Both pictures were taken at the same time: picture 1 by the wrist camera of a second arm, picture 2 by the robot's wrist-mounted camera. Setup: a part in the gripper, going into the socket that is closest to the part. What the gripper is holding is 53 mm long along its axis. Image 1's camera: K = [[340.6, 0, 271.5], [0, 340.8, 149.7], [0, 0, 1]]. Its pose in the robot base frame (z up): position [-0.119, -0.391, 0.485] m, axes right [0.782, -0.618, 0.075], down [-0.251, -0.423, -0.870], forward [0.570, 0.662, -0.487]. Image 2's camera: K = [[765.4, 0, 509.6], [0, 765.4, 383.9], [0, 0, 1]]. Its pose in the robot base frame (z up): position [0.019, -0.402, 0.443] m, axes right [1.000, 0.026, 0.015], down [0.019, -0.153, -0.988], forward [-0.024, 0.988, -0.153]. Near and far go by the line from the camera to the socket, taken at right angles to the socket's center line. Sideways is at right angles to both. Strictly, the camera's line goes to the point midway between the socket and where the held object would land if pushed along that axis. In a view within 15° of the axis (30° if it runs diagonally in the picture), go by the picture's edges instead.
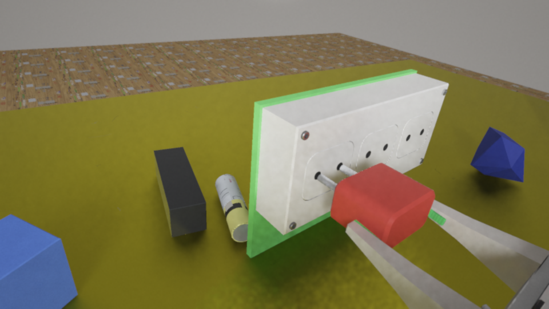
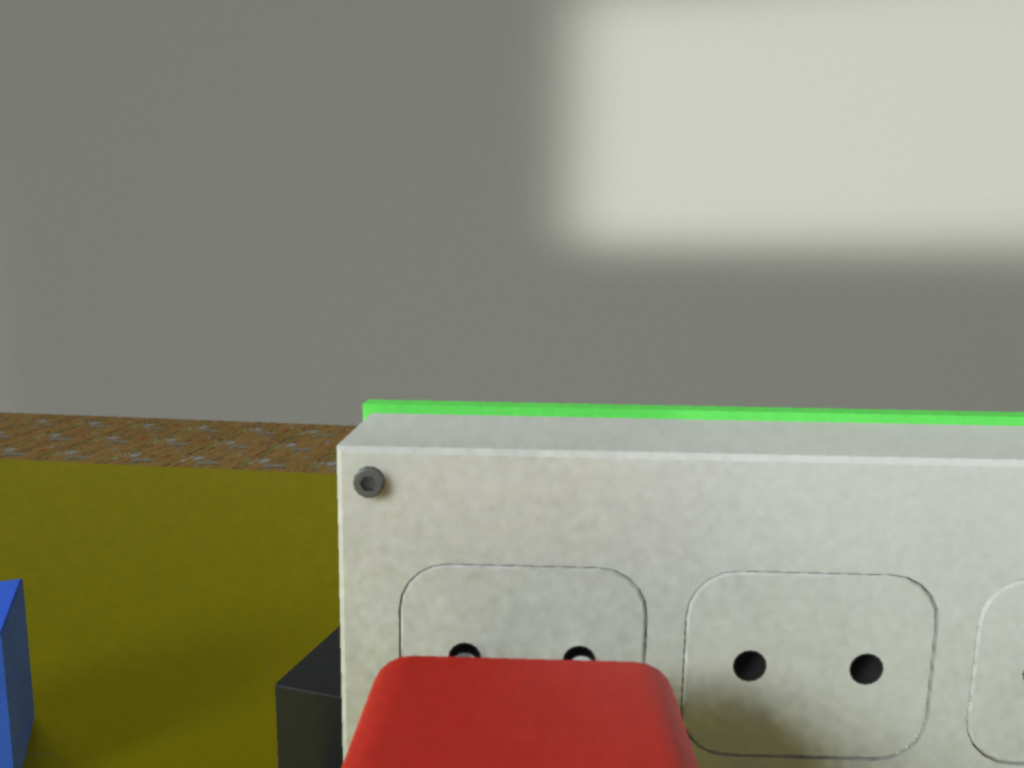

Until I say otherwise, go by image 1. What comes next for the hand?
It's lined up and straight, so slide it straight in.
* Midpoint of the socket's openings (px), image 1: (328, 170)
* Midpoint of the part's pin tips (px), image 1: (330, 172)
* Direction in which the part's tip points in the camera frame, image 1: [-0.62, -0.42, 0.66]
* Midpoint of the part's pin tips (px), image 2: (523, 665)
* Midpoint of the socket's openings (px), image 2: (521, 659)
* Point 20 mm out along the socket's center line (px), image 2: (520, 732)
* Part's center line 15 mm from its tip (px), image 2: (522, 718)
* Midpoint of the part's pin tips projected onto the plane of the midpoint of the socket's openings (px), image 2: (523, 661)
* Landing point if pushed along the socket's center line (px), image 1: (329, 171)
